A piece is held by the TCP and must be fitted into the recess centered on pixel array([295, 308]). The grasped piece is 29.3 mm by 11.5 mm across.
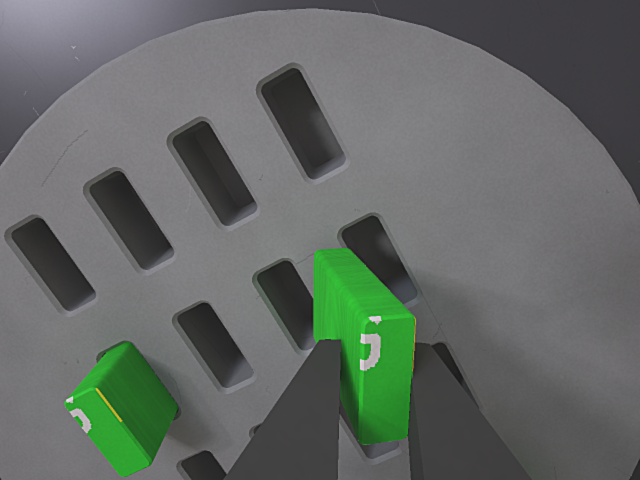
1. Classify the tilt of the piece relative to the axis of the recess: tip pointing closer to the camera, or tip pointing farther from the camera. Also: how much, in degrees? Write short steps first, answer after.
Tip at (331, 294)
30 mm back along its center line: (360, 340)
If it were straight, that would be at (333, 345)
The difference has a component of 5.0 px closer to the camera
At about 3.71 px/mm, that's 5.0 / 3.71 = 1.3 mm
Its rear end leans asin(1.3 / 30) = 2° that way, so its tip points farther from the camera
Answer: 2° farther
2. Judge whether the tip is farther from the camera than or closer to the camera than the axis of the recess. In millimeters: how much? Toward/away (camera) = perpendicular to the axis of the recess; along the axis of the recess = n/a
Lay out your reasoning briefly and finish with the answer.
Tip at (331, 294), recess at (295, 308)
Gap along the axis ≈ 1.7 mm
Pushed straight in, it lands at (331, 292)
Its miss has a component of 18.8 px closer to the camera
Scale that way ≈ 2.99 px/mm
Offset = 18.8 / 2.99 = 6.3 mm
Answer: 6.3 mm closer
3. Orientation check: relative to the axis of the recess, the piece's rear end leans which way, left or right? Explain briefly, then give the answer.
Tip at (331, 294)
30 mm back along its center line: (360, 340)
If it were straight, that would be at (333, 345)
The difference has a component of 27.6 px right
At about 4.14 px/mm, that's 27.6 / 4.14 = 6.7 mm
Its rear end leans asin(6.7 / 30) = 13° that way, so its tip points left
Answer: Right
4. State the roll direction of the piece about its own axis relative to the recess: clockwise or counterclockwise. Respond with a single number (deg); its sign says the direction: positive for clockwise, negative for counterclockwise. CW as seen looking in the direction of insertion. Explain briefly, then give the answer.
Across its tip, its midline runs from (315, 295) to (348, 293)
Matched to the recess, that would run from (317, 303) to (346, 285)
So it's rolled about 29° clockwise
Answer: 29
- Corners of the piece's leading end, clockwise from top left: (315, 251), (349, 249), (347, 335), (315, 338)
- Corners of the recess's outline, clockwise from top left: (253, 277), (288, 259), (335, 338), (301, 355)
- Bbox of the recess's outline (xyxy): [253, 259, 335, 355]
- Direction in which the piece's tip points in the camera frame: [-0.20, -0.23, 0.95]
